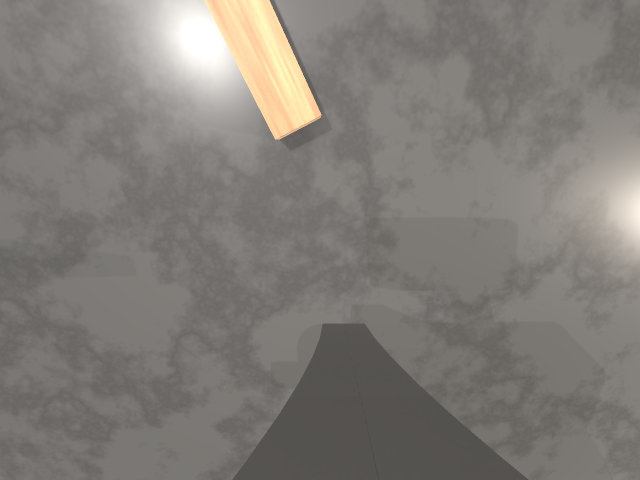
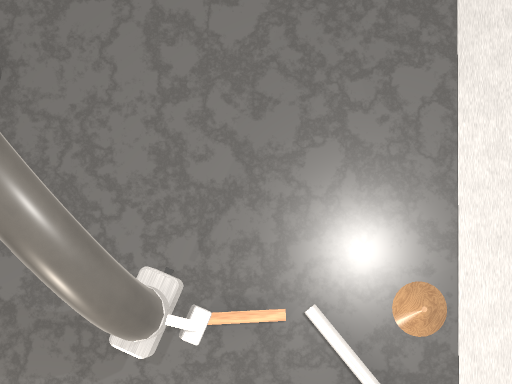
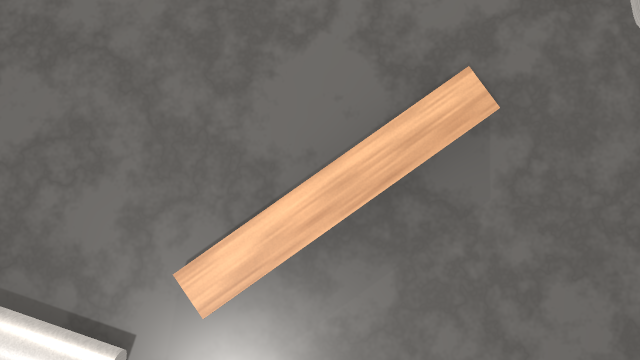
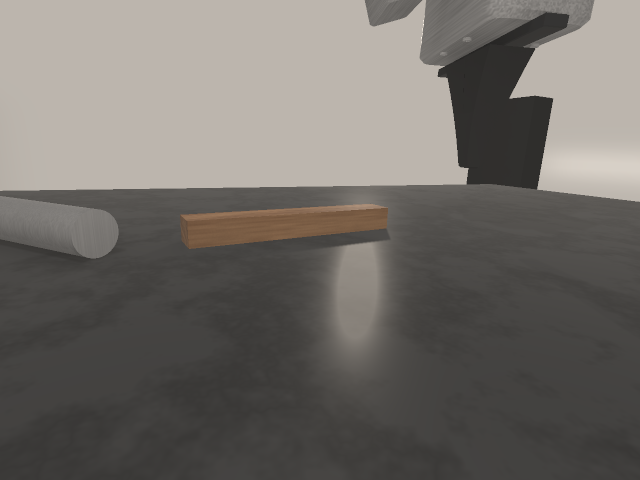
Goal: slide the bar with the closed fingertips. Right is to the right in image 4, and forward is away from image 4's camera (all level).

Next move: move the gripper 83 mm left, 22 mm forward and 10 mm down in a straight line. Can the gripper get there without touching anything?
Yes.
